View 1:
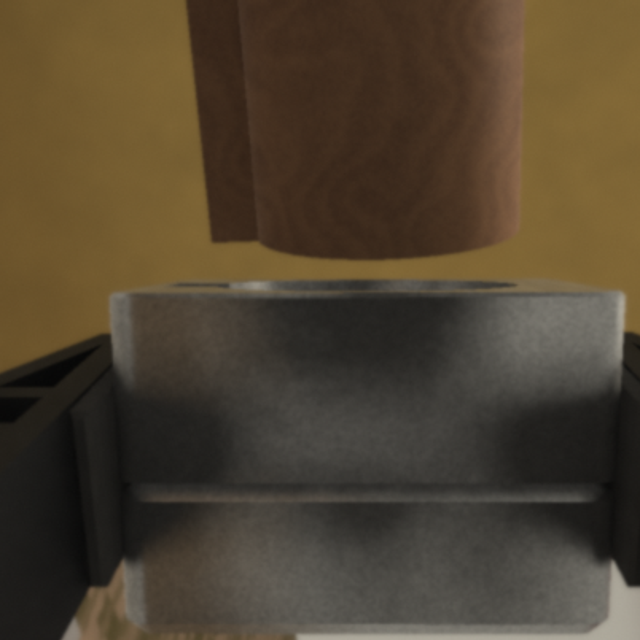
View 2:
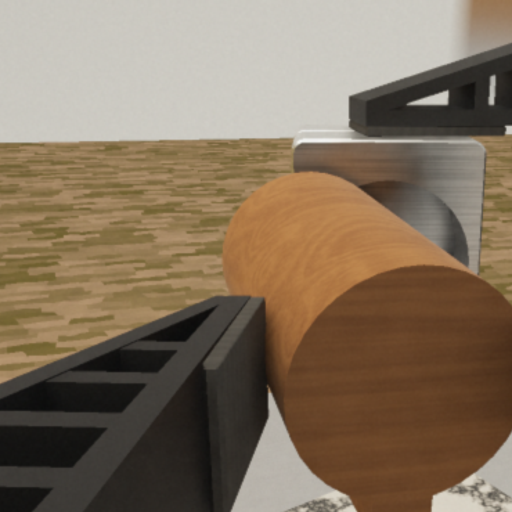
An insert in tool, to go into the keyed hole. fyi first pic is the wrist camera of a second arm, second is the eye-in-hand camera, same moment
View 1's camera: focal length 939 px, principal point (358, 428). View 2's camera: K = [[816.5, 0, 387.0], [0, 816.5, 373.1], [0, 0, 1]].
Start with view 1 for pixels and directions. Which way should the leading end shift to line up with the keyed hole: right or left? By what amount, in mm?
2.3 mm left

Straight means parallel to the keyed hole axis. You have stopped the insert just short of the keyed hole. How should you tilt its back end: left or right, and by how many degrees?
Right, 2°

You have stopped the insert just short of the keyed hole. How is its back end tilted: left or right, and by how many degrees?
Left, 2°

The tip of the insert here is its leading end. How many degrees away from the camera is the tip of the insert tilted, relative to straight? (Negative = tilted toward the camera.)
12°

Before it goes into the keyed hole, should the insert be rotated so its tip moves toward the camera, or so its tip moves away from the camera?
It should be rotated so its tip moves toward the camera.

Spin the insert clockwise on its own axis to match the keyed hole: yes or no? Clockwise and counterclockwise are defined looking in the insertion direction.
No

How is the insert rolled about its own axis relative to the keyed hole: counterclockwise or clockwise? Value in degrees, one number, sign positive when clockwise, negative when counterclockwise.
3

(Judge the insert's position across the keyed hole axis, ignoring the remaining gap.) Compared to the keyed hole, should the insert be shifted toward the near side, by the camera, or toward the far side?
Toward the near side, 15.0 mm.

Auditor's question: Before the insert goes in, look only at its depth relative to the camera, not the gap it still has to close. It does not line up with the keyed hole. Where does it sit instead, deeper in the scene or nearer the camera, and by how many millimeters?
Deeper in the scene, 15.0 mm
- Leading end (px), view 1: (387, 230)
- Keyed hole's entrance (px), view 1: (366, 284)
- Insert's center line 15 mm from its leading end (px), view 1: (383, 96)
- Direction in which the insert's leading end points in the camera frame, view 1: [0.04, 0.92, 0.39]
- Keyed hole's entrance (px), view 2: (388, 263)
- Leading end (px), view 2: (308, 258)
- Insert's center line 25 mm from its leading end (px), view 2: (343, 302)
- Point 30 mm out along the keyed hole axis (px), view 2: (404, 310)
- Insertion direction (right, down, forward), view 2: [-0.09, -0.37, 0.93]
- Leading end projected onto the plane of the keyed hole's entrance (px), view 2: (308, 251)
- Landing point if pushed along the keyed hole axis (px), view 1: (387, 279)

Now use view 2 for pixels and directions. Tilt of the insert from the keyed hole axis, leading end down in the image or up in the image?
Up
